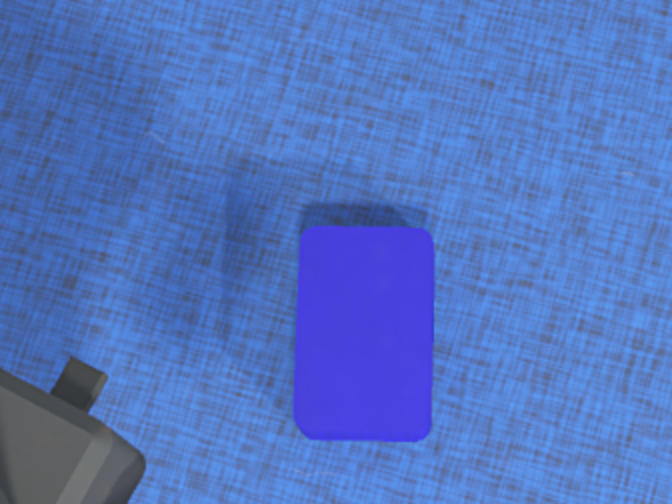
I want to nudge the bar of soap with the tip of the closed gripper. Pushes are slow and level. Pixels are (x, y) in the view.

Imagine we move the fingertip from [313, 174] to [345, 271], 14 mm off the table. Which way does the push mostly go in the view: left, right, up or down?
down

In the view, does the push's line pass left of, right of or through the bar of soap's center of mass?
Through it

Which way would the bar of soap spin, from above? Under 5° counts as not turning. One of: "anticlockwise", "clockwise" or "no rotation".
no rotation
